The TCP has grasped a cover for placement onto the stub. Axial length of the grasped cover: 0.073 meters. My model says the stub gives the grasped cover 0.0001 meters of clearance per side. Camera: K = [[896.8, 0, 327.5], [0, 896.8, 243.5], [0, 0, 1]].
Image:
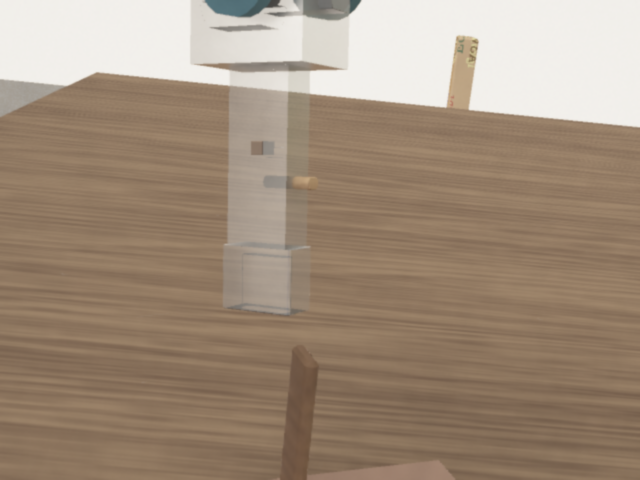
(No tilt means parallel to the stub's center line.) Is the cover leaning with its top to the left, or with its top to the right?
Top to the left
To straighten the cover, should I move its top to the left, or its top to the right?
Top to the right
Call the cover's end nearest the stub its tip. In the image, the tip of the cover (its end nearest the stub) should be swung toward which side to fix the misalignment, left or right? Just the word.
left
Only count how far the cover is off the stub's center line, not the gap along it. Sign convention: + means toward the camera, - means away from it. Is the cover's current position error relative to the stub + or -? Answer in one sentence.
The error is +.
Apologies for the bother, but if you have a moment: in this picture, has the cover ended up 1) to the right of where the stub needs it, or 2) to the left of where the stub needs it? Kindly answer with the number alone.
2
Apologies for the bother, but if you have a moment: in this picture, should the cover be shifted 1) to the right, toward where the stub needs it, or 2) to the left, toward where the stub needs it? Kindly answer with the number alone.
1
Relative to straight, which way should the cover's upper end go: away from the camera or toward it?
Its upper end should go toward the camera.
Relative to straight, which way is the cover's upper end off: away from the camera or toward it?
Its upper end is off away from the camera.
